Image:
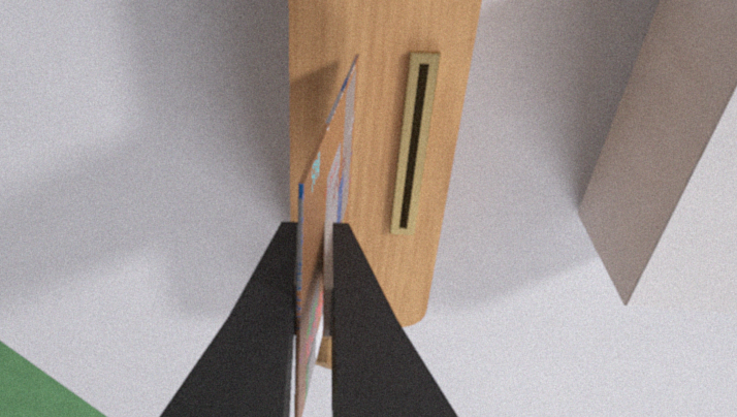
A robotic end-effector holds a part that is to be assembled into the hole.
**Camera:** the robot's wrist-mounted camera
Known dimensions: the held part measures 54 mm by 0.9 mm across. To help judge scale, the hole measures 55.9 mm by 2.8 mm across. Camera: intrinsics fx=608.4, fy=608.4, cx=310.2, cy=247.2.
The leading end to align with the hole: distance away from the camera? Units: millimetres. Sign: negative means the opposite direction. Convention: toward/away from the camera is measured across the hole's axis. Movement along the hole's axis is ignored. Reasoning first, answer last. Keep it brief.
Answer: Leading end at (351, 147), hole at (412, 153)
Gap along the axis ≈ 4.3 mm
Pushed straight in, it lands at (351, 140)
Its miss has a component of 18.5 px toward the camera
Scale that way ≈ 2.96 px/mm
Offset = 18.5 / 2.96 = 6.2 mm
Final answer: 6.2
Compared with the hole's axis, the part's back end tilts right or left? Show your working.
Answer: Leading end at (351, 147)
50 mm back along its center line: (327, 227)
If it were straight, that would be at (350, 251)
The difference has a component of 19.9 px left
At about 4.39 px/mm, that's 19.9 / 4.39 = 4.5 mm
Its back end leans asin(4.5 / 50) = 5° that way, so its leading end points right
Final answer: left
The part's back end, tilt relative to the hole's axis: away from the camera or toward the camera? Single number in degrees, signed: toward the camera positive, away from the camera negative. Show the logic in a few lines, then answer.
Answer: Leading end at (351, 147)
50 mm back along its center line: (327, 227)
If it were straight, that would be at (350, 251)
The difference has a component of 23.5 px toward the camera
At about 3.55 px/mm, that's 23.5 / 3.55 = 6.6 mm
Its back end leans asin(6.6 / 50) = 8° that way, so its leading end points away from the camera
Final answer: 8
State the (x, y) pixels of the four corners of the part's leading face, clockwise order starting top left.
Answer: (355, 59), (359, 59), (348, 223), (345, 223)
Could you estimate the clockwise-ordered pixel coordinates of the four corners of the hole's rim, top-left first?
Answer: (419, 63), (429, 63), (407, 229), (398, 228)
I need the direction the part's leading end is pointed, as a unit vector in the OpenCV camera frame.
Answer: [0.17, -0.50, 0.85]
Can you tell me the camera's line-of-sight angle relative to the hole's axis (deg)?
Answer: 29°
